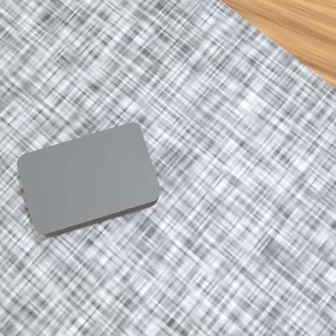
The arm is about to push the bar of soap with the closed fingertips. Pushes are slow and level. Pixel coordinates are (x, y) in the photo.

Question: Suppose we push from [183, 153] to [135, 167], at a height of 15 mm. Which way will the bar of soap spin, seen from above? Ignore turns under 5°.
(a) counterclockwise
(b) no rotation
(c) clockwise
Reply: b
